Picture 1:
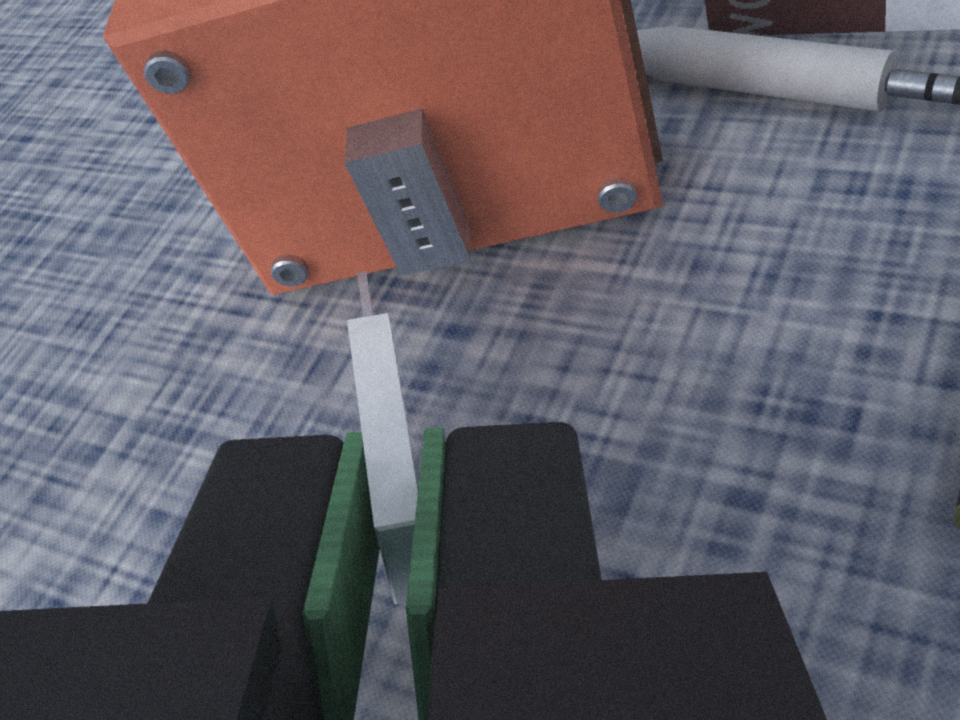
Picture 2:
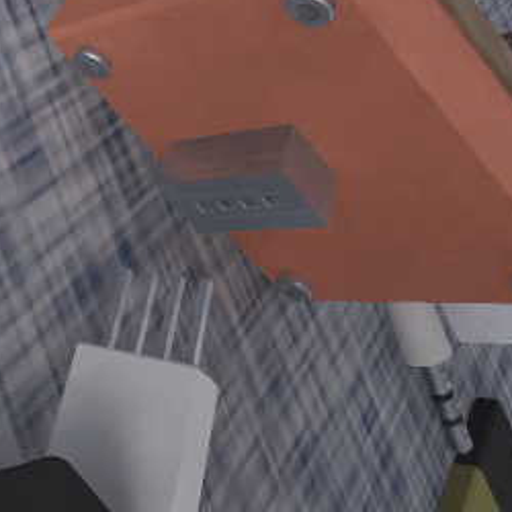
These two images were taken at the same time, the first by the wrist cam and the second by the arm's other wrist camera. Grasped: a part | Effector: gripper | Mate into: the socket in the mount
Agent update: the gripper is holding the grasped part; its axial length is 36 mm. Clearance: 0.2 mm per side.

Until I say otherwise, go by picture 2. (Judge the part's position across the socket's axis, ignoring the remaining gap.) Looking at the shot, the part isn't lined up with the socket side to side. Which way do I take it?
Right

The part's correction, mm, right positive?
5 mm

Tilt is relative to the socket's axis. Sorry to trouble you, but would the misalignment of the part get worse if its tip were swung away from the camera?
No

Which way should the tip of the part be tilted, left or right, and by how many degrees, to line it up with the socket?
Right, 6 degrees

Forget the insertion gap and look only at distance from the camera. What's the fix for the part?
Move it away from the camera.

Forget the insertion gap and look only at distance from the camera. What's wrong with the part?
Too close to the camera.

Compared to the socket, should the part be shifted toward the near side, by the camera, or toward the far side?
Toward the far side, 3 mm.
